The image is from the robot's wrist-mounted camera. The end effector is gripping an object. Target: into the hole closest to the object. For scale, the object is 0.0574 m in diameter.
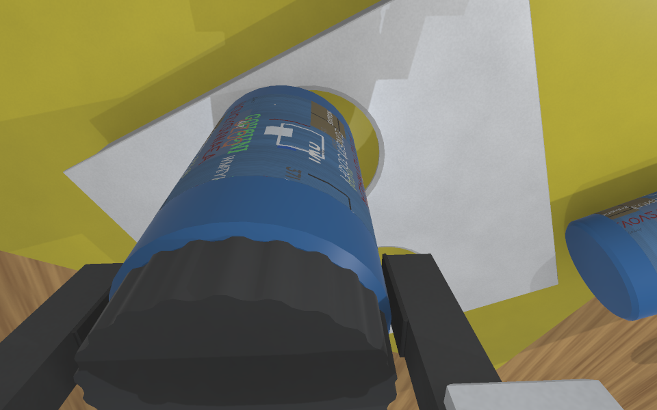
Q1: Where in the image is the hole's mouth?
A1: (310, 161)
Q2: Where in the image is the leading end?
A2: (286, 154)
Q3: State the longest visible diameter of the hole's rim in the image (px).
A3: 139 px
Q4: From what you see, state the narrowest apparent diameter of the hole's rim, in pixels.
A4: 125 px
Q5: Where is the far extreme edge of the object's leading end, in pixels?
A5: (282, 206)
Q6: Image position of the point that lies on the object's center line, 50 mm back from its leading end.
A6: (273, 228)
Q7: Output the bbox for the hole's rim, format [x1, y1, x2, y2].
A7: [241, 91, 379, 216]
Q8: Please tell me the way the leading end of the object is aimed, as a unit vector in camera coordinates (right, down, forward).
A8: [-0.03, -0.57, 0.82]
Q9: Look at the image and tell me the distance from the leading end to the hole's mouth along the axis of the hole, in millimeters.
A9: 0 mm
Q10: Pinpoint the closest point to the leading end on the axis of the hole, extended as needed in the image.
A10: (310, 161)
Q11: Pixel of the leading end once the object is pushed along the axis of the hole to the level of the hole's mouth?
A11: (286, 154)
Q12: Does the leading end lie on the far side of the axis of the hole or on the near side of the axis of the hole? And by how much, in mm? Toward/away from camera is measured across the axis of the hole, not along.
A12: near side, 2 mm
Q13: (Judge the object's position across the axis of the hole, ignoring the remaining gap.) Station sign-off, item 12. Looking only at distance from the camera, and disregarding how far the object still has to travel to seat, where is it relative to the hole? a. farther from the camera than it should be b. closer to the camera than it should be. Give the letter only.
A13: b
